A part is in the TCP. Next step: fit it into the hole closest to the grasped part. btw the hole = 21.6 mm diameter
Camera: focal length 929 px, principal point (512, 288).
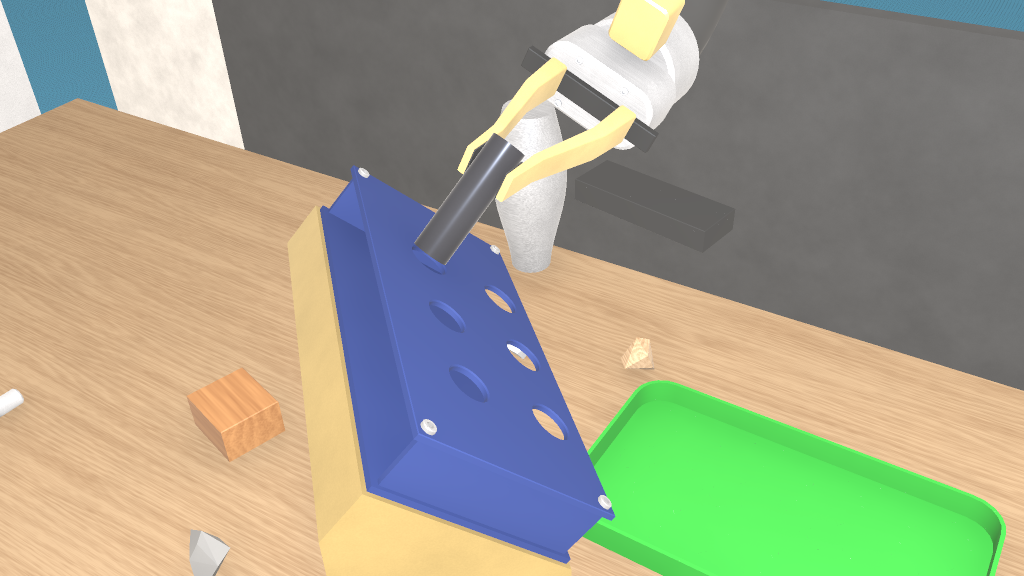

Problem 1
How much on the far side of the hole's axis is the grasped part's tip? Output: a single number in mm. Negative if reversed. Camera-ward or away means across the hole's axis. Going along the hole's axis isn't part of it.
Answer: -1

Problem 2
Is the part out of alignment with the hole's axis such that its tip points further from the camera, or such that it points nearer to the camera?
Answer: Nearer

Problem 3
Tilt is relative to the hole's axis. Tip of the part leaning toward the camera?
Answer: Yes

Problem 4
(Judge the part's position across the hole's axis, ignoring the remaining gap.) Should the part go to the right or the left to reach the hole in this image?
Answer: The right

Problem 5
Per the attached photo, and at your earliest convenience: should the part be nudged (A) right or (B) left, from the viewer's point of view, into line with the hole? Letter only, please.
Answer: A

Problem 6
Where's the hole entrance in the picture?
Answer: (429, 259)

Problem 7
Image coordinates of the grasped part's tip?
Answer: (429, 253)

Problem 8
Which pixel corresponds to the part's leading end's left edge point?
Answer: (414, 242)

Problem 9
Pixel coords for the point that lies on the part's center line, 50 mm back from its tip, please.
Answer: (485, 177)

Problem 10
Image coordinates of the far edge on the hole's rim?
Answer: (433, 254)

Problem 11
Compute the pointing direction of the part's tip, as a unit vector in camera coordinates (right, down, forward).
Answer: [-0.59, 0.80, 0.07]

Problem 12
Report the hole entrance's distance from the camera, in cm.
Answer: 49.7 cm

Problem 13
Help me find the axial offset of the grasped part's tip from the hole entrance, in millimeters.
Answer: 3 mm

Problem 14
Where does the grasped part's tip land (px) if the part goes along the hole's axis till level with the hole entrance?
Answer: (426, 257)
